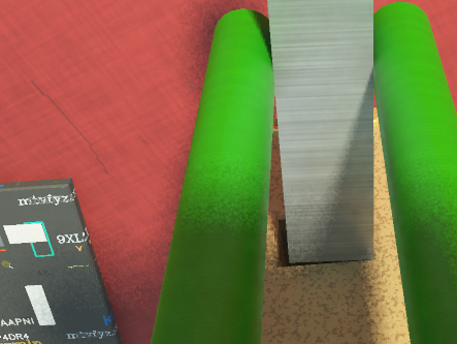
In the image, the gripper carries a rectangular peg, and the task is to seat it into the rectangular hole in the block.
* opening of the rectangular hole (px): (323, 236)
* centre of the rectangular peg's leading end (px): (330, 240)
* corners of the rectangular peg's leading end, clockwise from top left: (290, 222), (369, 218), (374, 259), (289, 262)
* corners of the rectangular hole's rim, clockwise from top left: (278, 217), (366, 210), (371, 257), (276, 265)
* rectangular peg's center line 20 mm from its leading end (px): (326, 153)
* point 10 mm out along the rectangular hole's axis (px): (318, 195)
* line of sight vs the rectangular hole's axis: 46°
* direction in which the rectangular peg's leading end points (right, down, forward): [0.05, 0.86, 0.51]
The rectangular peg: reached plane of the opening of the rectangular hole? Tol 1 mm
yes
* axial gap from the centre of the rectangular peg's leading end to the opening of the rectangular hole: 1 mm
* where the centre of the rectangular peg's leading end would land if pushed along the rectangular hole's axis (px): (331, 242)
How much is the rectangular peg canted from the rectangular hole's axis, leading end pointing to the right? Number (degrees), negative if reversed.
-3
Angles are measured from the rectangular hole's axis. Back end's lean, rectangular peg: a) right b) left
a
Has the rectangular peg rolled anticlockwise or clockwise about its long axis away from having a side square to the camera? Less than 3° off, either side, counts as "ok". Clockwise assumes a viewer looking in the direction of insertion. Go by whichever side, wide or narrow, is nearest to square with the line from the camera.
ok
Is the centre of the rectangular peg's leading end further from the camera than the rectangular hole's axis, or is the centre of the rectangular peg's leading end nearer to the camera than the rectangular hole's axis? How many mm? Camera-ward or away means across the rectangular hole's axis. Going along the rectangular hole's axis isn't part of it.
nearer, 2 mm
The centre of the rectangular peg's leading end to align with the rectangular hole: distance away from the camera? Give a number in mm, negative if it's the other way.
+2
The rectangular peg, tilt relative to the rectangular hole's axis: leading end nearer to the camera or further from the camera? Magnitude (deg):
further, 1°
